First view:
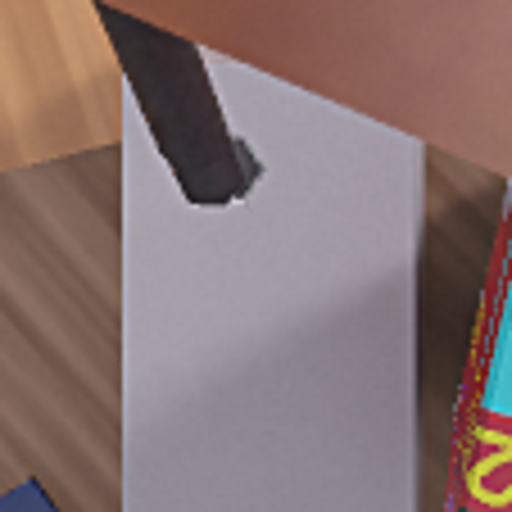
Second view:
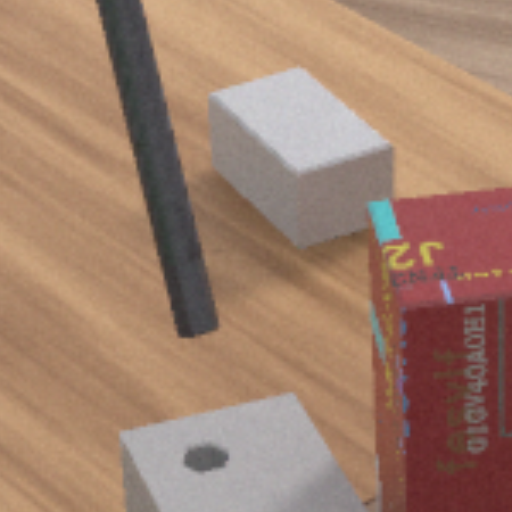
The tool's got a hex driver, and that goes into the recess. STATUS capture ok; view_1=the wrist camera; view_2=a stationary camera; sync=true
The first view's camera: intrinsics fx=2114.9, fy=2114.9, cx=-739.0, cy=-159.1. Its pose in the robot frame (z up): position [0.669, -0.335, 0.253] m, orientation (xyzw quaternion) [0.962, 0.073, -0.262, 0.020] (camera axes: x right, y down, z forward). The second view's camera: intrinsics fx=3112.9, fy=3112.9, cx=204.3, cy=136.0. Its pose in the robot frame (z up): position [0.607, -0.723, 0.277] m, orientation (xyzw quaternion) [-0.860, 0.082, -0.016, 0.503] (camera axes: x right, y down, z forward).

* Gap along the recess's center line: 19.3 mm
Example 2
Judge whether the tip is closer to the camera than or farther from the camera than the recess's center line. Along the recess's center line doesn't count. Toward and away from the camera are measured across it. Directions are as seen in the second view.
Farther
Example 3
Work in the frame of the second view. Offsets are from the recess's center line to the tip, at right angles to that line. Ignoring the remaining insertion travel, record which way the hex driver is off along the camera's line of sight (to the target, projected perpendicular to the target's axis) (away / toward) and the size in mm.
Away, 1.8 mm
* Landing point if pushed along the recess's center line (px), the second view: (207,449)
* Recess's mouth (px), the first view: (223,167)
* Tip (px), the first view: (209,179)
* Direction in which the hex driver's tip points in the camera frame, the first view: [0.48, 0.48, 0.73]
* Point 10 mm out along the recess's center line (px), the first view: (211,181)
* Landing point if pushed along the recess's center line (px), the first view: (233,152)
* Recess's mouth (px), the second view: (204,456)
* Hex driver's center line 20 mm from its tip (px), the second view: (165,191)
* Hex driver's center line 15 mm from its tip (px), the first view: (183,115)
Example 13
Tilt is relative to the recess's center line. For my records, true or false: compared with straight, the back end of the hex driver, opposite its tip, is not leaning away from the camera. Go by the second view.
False
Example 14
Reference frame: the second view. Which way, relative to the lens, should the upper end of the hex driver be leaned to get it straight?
Toward the lens
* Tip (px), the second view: (199,333)
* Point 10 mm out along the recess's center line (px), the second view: (200,397)
